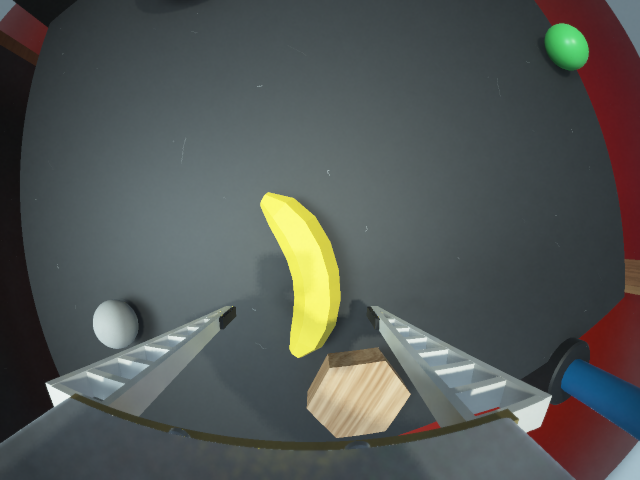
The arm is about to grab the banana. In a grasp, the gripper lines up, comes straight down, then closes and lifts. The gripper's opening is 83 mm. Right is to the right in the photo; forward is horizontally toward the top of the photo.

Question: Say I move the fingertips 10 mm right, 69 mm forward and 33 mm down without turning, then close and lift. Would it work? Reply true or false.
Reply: false

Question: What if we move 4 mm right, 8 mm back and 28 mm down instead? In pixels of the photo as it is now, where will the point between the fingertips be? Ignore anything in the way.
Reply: [307, 312]

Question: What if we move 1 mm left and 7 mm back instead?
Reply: [298, 323]

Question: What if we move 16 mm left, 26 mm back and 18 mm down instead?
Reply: [279, 340]

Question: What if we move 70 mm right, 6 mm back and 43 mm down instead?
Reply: [391, 303]

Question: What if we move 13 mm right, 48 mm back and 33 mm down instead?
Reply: [320, 358]

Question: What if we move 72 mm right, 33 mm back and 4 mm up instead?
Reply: [410, 357]
